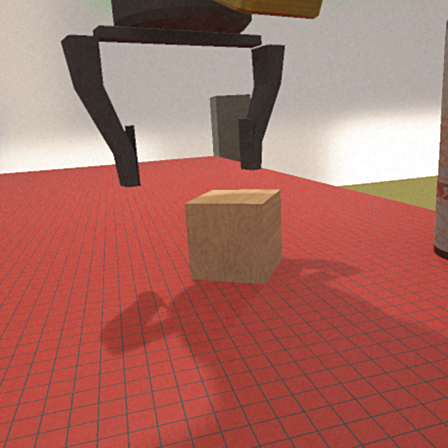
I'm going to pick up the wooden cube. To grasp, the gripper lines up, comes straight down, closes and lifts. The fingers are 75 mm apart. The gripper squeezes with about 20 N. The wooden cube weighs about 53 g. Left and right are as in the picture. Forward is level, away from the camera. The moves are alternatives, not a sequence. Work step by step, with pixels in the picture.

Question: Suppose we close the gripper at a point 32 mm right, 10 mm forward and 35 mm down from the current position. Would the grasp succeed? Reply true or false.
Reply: Open fingertips: (199, 236) and (294, 215)
Their height above the table: 21 mm
Way in: a finger hits the wooden cube at (200, 200).
Answer: false

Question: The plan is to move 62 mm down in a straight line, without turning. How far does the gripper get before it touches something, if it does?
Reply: Path of the gripper's tip: (195, 176) to (203, 273)
Height above the table: 56 mm to -6 mm
After 57 mm, a finger hits the table at (142, 277).
Answer: About 57 mm

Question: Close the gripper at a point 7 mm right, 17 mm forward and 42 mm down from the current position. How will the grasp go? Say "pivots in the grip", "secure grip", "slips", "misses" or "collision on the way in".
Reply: Open fingertips: (160, 247) and (257, 226)
Their height above the table: 14 mm
Way in: clear.
The fingers overlap it by 31 mm from their tips.
They meet a corner or a slope.
That's too steep for friction to hold.
Answer: slips

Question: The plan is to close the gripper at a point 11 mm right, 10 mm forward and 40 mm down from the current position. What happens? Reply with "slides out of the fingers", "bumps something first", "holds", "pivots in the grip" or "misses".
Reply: Open fingertips: (165, 247) and (264, 225)
Their height above the table: 16 mm
Way in: clear.
The fingers overlap it by 29 mm from their tips.
They meet a corner or a slope.
That's too steep for friction to hold.
Answer: slides out of the fingers

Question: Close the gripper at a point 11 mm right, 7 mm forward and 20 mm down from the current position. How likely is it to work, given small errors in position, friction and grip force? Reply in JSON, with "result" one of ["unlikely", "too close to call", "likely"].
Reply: Open fingertips: (161, 216) and (263, 197)
Their height above the table: 36 mm
Way in: clear.
The fingers overlap it by 9 mm from their tips.
They meet a corner or a slope.
That's too steep for friction to hold.
Answer: {"result": "unlikely"}
